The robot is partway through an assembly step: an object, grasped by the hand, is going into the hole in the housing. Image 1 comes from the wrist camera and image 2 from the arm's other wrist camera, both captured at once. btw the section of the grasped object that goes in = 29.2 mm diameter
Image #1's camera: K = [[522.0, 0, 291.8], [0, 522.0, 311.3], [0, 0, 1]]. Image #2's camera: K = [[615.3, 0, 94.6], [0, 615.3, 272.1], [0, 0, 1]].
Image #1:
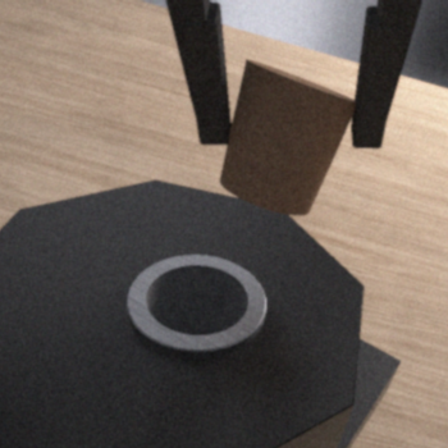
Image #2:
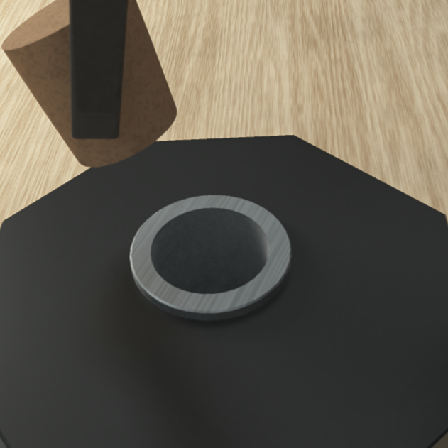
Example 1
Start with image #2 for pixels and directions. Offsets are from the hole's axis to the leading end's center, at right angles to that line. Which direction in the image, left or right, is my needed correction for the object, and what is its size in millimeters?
Right, 17 mm
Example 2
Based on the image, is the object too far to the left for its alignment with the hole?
Yes
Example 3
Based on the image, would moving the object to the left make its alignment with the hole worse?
Yes
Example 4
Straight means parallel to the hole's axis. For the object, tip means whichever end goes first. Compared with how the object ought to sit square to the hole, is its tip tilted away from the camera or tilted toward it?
Toward it
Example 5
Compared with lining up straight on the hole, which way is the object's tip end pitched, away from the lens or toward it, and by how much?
Toward the lens, 12°
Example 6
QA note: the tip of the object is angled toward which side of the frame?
Right
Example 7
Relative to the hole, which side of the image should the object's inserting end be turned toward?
Left
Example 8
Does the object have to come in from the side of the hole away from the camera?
Yes
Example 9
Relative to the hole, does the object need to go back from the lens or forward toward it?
Forward toward the lens, 16 mm.
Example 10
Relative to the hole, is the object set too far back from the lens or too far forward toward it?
Too far back from the lens, 16 mm.
